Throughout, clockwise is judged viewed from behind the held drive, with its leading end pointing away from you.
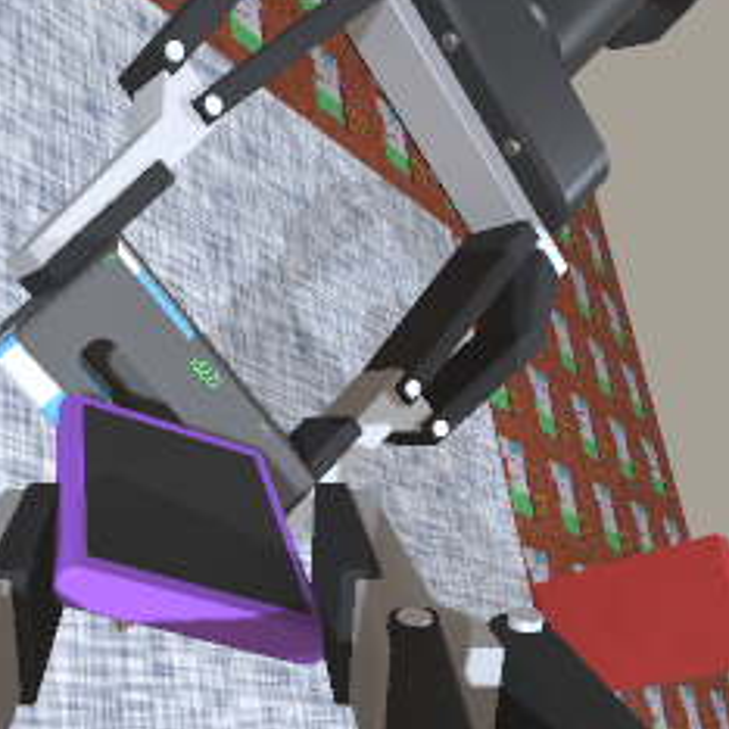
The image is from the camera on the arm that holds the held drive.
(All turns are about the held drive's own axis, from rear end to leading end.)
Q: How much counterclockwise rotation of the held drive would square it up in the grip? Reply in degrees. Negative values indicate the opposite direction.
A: 22
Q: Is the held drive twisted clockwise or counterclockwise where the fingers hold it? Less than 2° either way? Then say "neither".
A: clockwise
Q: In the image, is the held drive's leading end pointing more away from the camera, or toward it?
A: away
